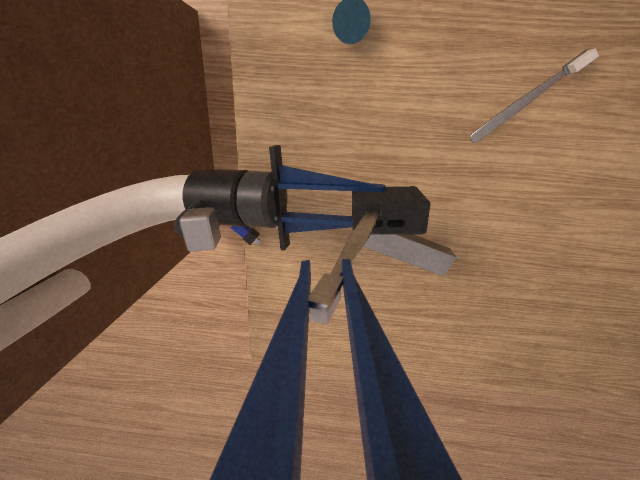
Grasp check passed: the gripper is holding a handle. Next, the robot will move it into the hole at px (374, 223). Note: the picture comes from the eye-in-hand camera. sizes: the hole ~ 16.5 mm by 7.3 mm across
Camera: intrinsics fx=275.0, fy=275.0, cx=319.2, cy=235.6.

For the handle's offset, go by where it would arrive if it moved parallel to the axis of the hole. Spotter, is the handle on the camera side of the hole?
Yes

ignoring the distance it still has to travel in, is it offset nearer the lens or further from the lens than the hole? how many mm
nearer the lens, 12.4 mm

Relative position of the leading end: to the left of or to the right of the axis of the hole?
Right

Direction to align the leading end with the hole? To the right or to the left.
Left

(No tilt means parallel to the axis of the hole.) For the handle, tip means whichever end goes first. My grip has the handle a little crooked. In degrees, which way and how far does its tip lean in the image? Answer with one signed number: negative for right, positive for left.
-16°

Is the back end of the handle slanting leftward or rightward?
It slants leftward.

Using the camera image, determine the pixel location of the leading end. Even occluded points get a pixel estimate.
(375, 210)

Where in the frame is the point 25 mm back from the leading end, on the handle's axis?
(369, 220)

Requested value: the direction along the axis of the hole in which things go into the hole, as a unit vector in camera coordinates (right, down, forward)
[0.09, -0.42, 0.90]

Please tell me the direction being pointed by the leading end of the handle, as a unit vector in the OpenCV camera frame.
[0.37, -0.41, 0.83]

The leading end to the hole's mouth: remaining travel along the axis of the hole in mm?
1.7 mm

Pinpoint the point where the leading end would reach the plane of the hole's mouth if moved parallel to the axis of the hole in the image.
(375, 209)

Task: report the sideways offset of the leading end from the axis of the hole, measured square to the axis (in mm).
13.1 mm
